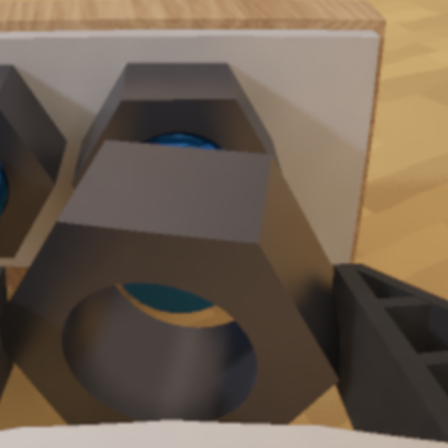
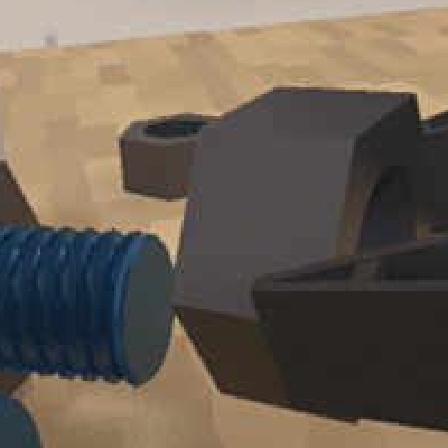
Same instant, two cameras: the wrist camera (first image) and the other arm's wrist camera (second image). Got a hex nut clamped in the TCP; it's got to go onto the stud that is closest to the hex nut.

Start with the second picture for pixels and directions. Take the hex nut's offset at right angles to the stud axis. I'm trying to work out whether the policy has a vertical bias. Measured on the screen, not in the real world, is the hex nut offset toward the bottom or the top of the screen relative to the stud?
Top
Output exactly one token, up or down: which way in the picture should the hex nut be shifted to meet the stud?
down
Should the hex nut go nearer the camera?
No
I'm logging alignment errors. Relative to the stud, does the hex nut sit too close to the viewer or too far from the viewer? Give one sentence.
It sits too close to the viewer.
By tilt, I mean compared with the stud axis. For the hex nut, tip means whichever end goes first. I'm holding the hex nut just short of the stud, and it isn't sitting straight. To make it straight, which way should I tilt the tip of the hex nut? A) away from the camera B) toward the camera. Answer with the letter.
B
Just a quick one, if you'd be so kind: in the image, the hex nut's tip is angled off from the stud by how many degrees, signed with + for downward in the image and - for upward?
-5°
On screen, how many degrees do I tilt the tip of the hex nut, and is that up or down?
5°, down
